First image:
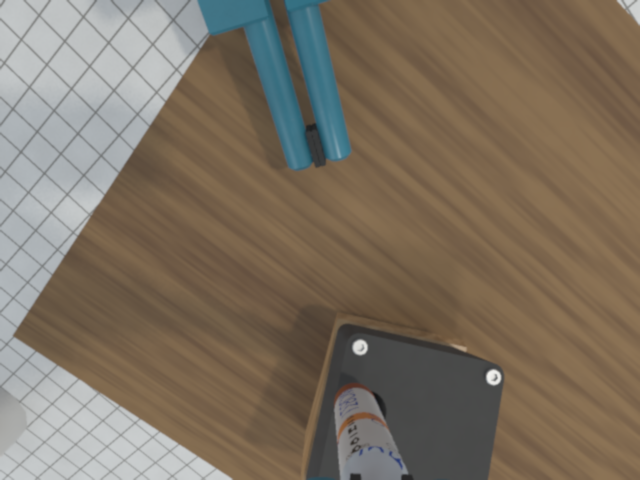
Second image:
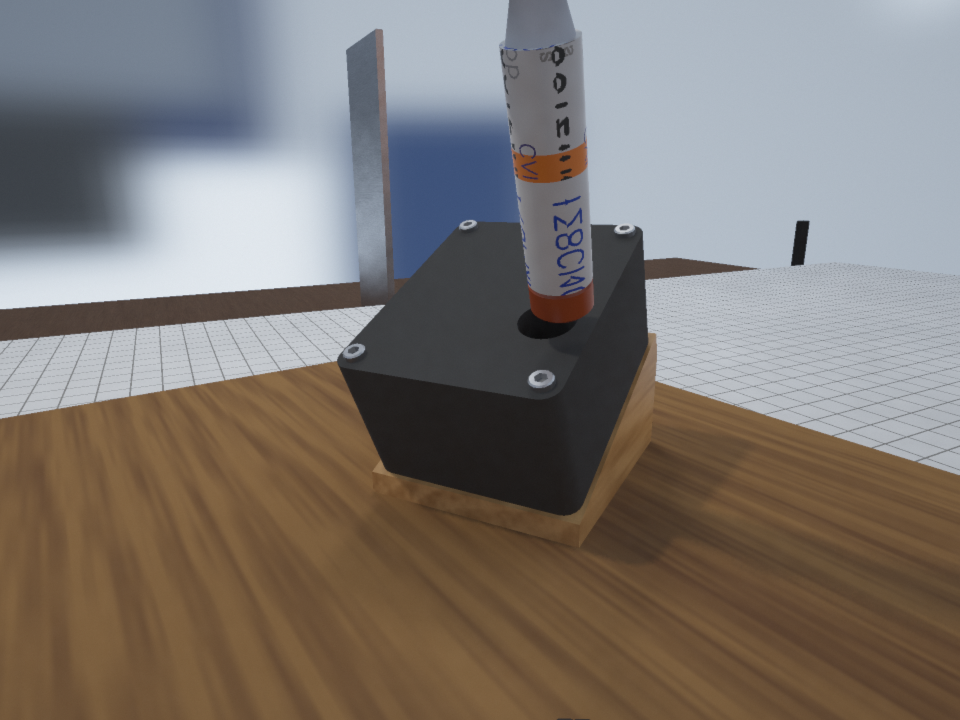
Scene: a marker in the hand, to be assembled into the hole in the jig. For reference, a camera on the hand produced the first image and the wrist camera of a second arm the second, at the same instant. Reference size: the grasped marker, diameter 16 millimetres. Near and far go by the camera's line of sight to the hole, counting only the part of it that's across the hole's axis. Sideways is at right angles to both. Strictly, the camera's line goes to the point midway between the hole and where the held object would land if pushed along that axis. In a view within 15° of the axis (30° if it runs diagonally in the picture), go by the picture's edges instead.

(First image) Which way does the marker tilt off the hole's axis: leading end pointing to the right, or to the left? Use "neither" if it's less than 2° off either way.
Right
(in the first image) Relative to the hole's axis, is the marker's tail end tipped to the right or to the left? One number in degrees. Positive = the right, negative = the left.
-3
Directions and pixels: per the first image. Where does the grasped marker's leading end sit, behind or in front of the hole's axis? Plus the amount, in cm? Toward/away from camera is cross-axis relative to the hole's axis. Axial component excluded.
In front, 0.75 cm
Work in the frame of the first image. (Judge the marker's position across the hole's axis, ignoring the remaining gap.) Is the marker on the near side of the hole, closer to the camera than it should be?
Yes
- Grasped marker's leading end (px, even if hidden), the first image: (354, 403)
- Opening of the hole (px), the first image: (366, 411)
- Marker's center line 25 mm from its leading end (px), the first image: (360, 426)
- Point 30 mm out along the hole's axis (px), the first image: (381, 439)
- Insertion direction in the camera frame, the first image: [-0.05, 0.11, 0.99]
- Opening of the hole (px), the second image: (547, 320)
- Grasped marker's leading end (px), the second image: (562, 307)
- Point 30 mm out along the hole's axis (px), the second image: (529, 220)
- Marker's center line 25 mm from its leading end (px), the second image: (554, 217)
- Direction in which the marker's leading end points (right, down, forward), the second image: [0.15, 0.77, 0.62]
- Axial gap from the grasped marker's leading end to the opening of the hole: 0.80 cm
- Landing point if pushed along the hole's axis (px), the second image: (566, 331)
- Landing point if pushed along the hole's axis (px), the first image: (351, 397)
